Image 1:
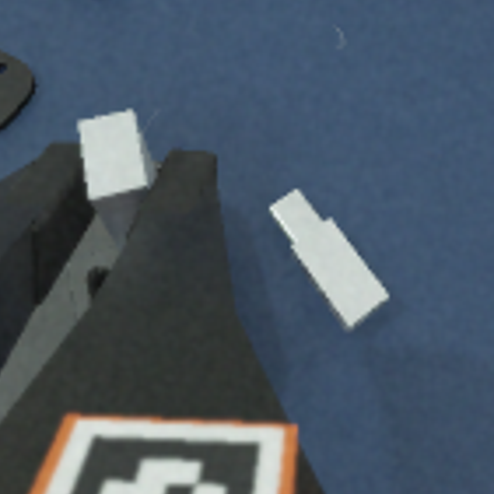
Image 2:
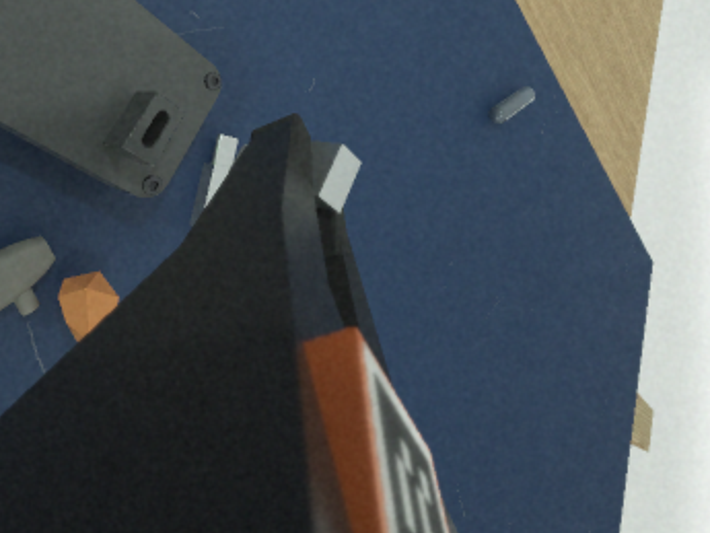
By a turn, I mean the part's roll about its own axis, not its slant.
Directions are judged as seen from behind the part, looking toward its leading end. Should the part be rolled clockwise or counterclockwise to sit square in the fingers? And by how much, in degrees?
clockwise, 19.2 deg
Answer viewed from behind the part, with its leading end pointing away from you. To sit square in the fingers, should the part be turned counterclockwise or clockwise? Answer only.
clockwise
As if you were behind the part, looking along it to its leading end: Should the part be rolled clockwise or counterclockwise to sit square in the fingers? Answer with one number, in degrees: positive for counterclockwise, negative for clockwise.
-19.2
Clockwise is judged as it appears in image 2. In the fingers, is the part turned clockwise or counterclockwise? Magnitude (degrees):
counterclockwise, 19.2 deg
